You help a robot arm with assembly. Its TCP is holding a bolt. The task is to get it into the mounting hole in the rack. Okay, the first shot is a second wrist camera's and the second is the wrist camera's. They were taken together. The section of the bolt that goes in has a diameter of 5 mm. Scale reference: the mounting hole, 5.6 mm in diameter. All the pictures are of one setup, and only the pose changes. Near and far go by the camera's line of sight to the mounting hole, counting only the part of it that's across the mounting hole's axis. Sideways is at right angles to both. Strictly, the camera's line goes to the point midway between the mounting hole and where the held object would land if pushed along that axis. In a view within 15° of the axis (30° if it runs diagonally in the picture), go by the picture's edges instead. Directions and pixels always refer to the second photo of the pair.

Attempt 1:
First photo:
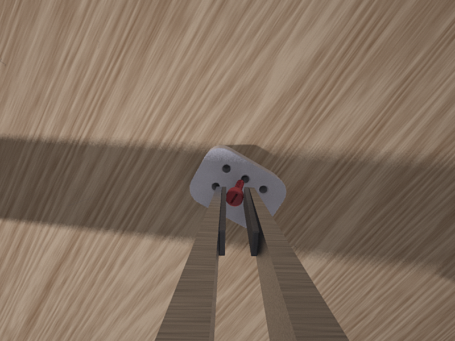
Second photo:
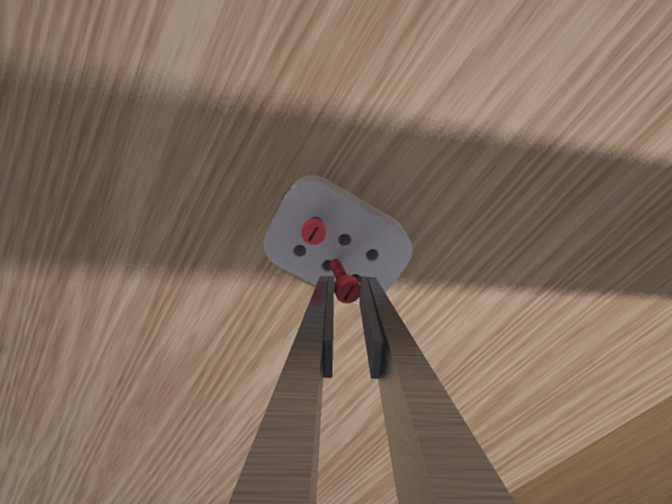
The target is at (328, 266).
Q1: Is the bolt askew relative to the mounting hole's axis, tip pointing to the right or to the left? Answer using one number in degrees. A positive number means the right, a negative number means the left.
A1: -11.4
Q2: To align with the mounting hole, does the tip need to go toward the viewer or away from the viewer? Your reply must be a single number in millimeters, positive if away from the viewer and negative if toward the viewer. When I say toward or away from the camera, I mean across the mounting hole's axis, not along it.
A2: 2.1
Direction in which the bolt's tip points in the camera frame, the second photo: [-0.20, -0.37, 0.91]

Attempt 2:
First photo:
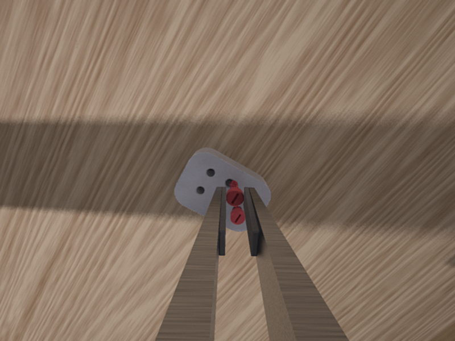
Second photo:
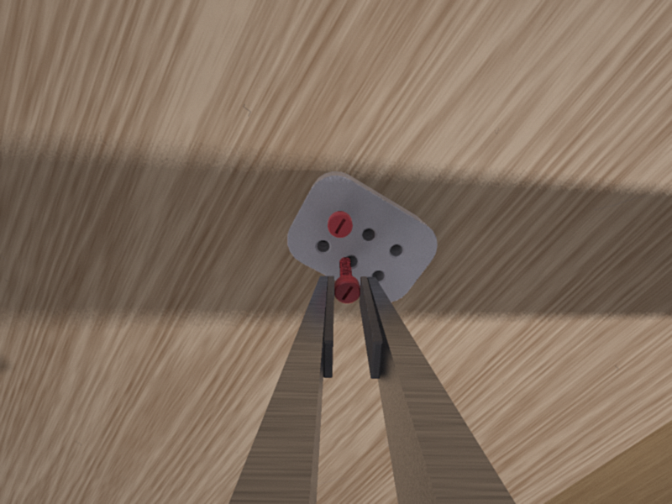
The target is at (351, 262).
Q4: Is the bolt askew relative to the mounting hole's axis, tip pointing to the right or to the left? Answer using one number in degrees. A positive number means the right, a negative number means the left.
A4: -0.1
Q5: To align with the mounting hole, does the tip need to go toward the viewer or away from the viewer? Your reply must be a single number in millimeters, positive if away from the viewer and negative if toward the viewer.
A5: 0.5
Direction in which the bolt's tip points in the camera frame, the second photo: [0.00, -0.41, 0.91]

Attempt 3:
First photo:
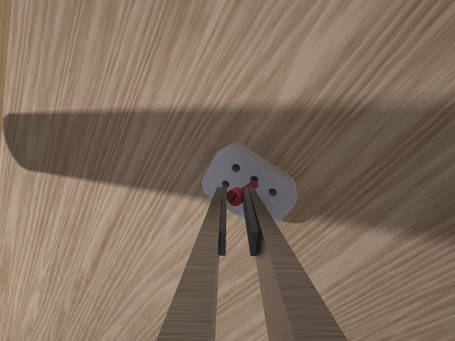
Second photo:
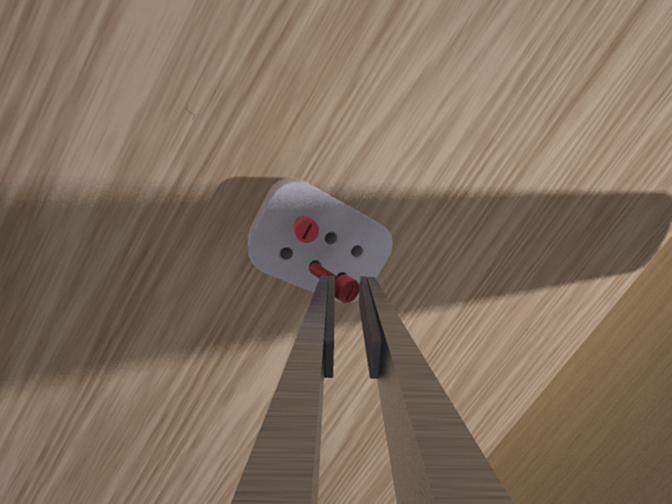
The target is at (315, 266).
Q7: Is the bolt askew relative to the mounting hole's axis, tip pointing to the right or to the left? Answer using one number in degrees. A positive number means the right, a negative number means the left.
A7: -16.9
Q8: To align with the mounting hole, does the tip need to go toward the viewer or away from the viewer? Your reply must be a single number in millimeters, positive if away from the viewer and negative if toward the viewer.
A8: 1.5
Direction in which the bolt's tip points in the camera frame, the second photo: [-0.57, -0.29, 0.77]

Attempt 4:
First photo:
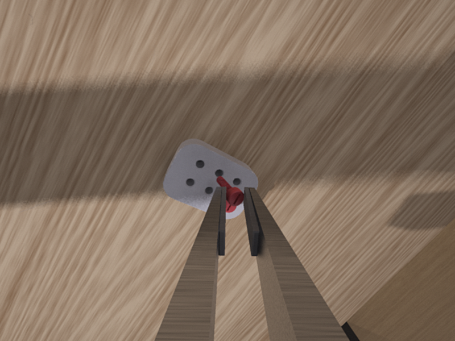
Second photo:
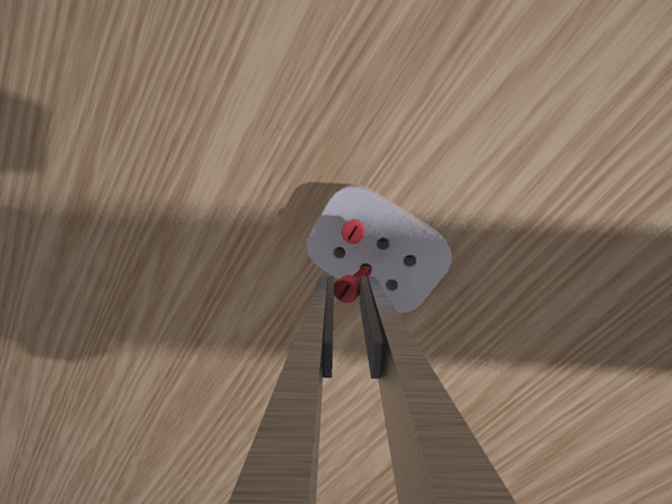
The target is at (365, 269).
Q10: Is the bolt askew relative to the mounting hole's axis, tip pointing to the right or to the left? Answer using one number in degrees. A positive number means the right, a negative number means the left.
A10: 13.5
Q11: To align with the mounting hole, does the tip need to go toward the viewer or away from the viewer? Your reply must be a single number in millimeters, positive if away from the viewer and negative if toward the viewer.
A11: 1.6
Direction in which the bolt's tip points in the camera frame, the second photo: [0.40, -0.23, 0.89]

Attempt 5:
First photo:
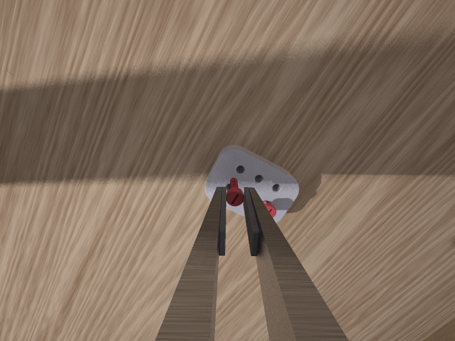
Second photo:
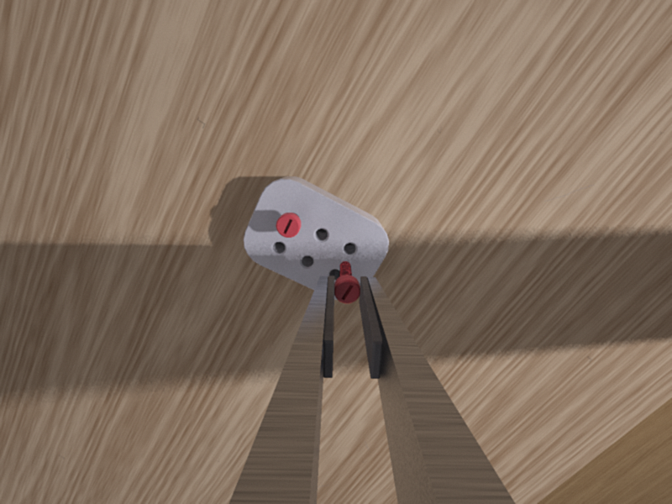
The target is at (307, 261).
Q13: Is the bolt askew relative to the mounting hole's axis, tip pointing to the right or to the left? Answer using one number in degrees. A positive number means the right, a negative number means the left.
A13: 0.0
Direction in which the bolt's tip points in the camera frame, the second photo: [0.00, -0.32, 0.95]

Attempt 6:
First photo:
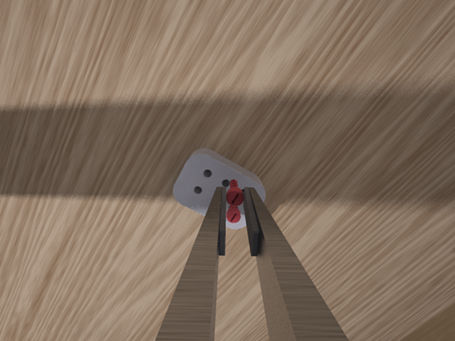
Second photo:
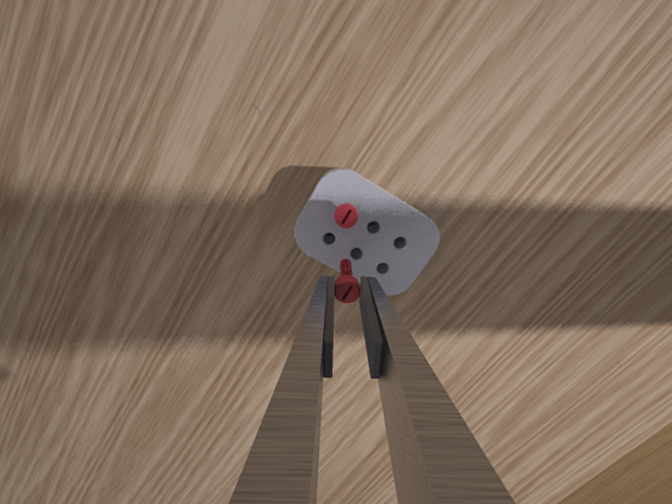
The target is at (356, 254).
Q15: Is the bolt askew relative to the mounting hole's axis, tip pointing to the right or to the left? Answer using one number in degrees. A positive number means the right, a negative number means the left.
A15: 0.8
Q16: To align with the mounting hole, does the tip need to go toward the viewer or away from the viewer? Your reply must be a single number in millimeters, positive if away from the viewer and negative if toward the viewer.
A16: -1.9
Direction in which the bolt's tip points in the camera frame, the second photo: [0.01, -0.38, 0.93]
